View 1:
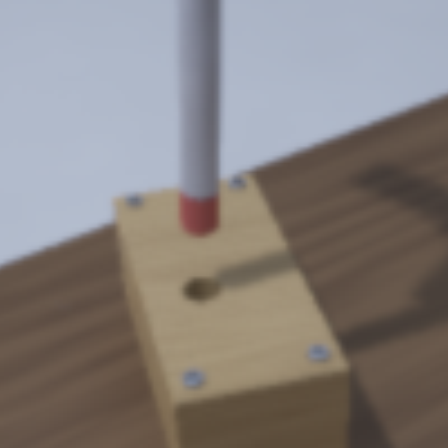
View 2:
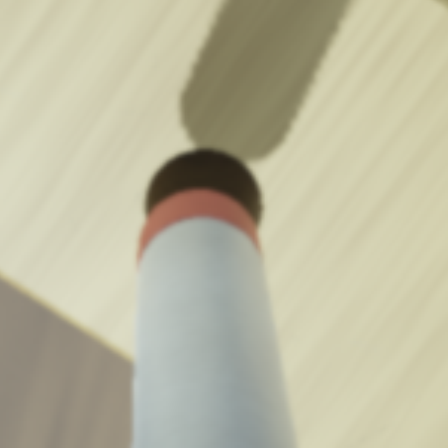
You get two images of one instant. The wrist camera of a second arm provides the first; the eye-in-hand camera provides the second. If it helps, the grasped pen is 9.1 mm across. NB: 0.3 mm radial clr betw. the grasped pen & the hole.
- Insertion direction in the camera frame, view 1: [0.03, 0.75, 0.66]
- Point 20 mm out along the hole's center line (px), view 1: (195, 219)
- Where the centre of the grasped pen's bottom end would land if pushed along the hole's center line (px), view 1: (205, 286)
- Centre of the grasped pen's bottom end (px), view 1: (200, 228)
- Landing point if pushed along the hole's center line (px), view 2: (202, 189)
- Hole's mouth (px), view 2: (203, 206)
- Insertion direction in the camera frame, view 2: [-0.03, -0.19, 0.98]
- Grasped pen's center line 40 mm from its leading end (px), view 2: (210, 397)
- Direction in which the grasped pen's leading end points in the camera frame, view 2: [-0.06, -0.13, 0.99]
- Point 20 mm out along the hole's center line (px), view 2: (199, 277)
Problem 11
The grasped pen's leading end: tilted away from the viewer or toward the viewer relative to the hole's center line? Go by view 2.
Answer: Away
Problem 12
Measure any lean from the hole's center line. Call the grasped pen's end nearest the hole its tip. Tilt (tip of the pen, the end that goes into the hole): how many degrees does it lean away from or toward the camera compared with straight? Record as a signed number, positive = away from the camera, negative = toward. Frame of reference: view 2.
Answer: 3°
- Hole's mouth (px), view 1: (201, 289)
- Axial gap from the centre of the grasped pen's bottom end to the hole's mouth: 16.7 mm
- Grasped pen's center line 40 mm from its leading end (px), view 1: (199, 63)
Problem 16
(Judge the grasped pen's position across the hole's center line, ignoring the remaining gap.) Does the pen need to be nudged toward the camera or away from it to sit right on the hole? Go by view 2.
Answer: Away from it
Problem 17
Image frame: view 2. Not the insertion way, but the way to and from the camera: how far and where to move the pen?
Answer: 1.4 mm farther from the camera
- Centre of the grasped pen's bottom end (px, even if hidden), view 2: (198, 247)
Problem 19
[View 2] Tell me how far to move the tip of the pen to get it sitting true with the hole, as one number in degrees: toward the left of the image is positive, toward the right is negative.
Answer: -2°
